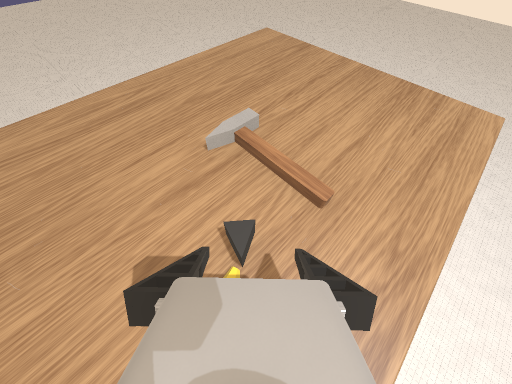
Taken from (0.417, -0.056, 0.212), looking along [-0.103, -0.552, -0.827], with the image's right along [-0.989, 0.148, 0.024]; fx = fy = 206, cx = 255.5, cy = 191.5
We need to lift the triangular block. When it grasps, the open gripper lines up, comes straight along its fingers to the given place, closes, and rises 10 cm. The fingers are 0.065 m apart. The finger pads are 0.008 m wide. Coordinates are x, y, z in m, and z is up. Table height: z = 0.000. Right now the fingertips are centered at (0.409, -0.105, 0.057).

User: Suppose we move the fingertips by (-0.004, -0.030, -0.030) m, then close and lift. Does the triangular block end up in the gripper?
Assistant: Yes

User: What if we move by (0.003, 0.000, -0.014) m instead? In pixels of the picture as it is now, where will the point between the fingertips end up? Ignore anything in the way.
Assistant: (248, 258)

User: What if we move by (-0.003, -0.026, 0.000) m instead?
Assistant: (251, 221)

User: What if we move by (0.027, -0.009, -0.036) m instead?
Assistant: (221, 258)

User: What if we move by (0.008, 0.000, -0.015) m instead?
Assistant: (242, 259)

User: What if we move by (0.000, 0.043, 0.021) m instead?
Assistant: (263, 314)

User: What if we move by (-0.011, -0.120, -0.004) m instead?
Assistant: (246, 145)

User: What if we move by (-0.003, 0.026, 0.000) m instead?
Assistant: (261, 287)

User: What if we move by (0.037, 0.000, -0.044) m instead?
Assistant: (212, 273)
